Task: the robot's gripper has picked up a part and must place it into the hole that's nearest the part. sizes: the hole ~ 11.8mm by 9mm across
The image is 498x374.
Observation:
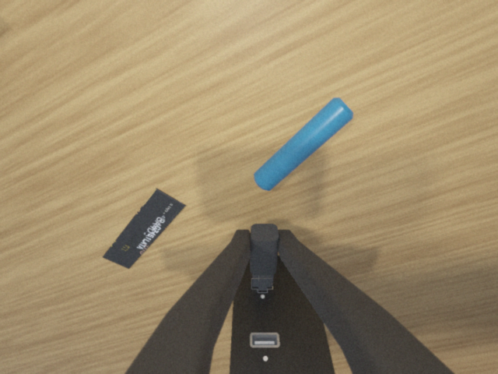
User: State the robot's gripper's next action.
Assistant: It's lined up and straight, so push it straight in.
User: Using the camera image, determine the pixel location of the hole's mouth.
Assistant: [262, 283]
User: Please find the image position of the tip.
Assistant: [262, 282]
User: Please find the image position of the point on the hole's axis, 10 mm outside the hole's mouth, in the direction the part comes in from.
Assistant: [262, 273]
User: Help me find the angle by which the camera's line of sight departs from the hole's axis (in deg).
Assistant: 34°
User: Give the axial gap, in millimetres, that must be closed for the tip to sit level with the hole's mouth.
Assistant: 1.3 mm
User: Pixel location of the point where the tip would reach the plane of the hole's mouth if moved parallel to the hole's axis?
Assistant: [262, 283]
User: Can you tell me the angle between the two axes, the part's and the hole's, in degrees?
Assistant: 0°
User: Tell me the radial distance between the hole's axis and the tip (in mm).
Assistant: 0.0 mm
